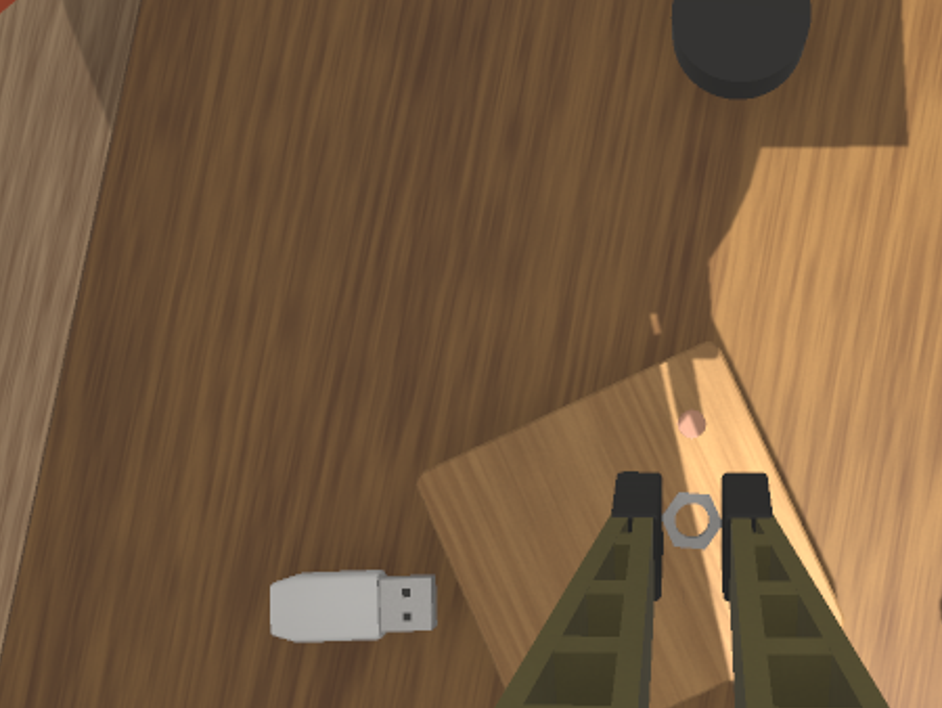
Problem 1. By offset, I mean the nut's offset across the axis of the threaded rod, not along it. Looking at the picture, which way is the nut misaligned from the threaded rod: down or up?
Down

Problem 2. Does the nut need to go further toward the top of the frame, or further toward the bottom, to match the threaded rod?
Further toward the top

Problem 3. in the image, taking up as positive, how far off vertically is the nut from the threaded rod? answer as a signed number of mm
-17.5 mm
